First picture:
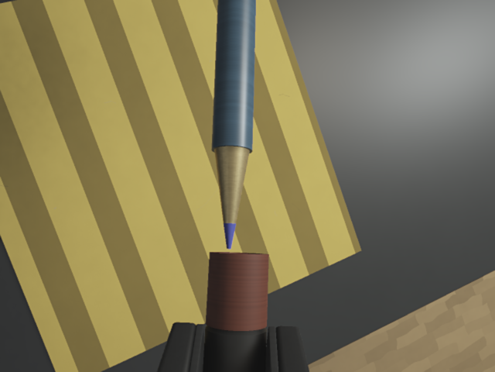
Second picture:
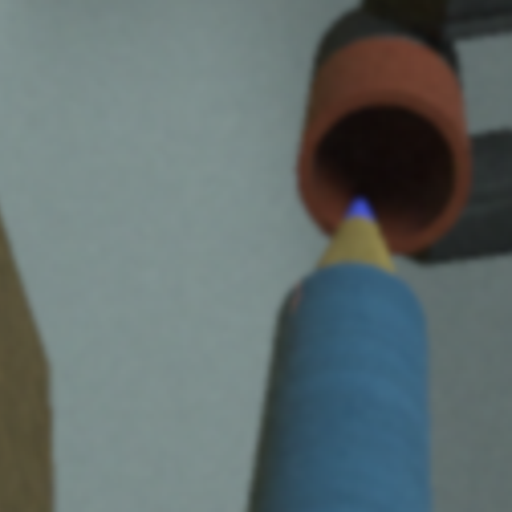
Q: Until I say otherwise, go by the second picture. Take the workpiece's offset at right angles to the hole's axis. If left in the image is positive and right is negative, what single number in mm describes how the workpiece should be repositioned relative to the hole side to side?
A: -3 mm
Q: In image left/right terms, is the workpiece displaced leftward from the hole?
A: Yes
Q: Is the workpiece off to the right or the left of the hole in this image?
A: The left
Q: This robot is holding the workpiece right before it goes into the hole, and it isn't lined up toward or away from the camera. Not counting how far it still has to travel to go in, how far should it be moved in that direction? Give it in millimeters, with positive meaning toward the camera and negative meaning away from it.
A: +4 mm
